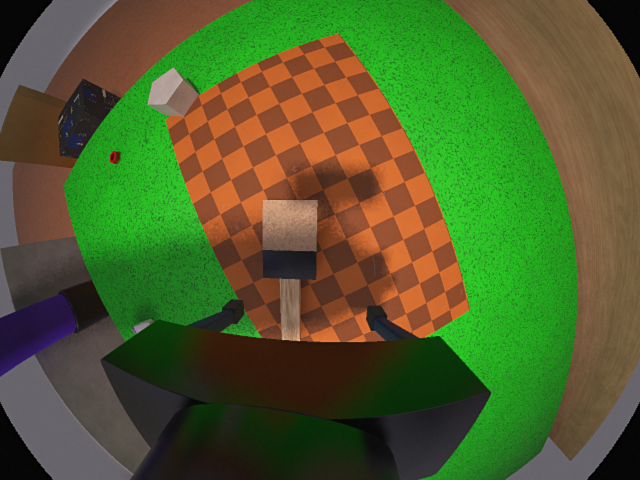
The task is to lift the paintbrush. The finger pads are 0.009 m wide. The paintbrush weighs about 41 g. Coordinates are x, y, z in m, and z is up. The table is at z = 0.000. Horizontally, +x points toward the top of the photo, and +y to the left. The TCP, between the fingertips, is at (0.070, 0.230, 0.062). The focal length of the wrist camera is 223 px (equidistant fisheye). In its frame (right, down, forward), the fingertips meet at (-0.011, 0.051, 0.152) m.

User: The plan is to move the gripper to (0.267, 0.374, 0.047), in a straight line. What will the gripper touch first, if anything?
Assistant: Nothing

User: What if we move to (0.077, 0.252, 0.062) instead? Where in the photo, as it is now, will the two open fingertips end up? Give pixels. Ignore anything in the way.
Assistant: (216, 296) and (336, 304)

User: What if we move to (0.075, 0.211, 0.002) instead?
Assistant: (282, 279) and (374, 282)

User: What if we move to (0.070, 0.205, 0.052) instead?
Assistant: (279, 304) and (395, 306)

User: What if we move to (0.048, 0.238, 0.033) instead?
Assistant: (248, 316) and (349, 321)

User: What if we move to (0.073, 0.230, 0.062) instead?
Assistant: (243, 304) and (366, 309)
